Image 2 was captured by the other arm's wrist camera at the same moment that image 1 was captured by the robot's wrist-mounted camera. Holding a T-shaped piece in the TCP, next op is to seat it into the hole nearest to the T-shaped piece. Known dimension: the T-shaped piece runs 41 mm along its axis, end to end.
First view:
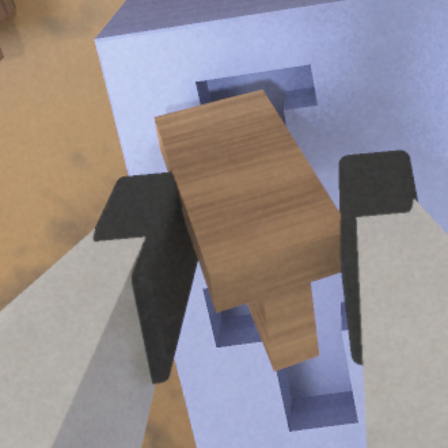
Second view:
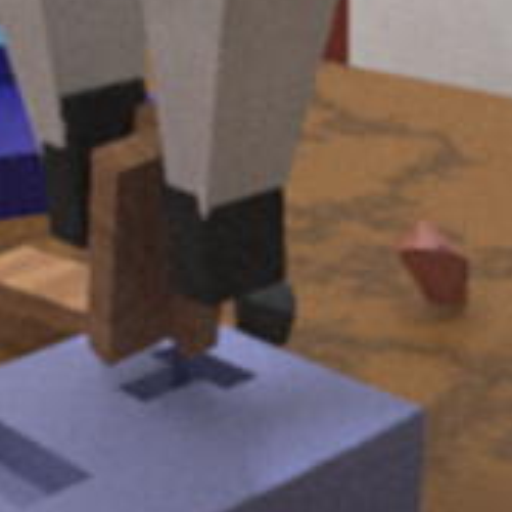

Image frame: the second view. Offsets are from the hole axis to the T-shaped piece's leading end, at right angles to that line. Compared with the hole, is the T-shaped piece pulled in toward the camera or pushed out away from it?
Pushed out
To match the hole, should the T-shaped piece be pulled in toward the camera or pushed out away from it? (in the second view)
Pulled in
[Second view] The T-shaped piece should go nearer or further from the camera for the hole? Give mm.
Nearer, 5.7 mm.
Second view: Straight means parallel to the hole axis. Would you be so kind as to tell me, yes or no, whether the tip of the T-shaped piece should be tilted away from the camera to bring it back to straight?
No
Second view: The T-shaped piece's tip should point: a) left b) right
b
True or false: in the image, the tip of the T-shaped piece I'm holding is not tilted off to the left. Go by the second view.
False
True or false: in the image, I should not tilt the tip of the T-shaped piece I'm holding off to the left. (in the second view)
True
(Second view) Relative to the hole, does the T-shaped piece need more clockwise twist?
No.
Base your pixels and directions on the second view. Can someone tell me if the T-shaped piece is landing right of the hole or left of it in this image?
It's landing left of it.
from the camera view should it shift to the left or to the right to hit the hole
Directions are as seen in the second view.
to the right
